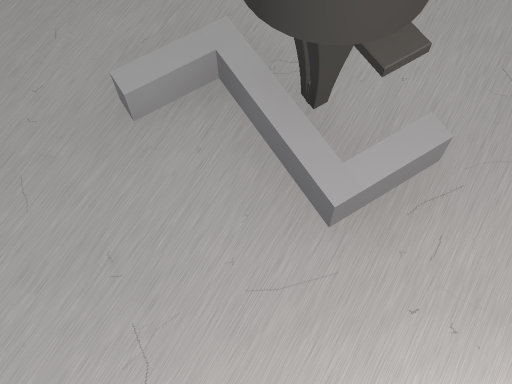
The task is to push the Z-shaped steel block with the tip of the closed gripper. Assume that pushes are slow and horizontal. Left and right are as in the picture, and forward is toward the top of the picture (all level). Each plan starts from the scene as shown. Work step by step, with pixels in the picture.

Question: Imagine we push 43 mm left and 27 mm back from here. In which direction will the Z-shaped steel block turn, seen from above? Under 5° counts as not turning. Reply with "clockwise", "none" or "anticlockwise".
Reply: Center of mass: [275, 116]
Path: [314, 98] to [236, 140]
The line of the push goes through the center of mass.
That leaves almost no lever to turn it.
Answer: none

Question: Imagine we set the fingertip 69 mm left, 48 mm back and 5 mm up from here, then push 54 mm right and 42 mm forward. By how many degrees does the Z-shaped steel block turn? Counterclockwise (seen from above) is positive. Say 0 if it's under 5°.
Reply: Center of mass: [275, 116]
Path: [186, 171] to [289, 103]
Looking along the push, its line passes 1 mm left of the center of mass.
That leaves almost no lever to turn it.
Answer: 0
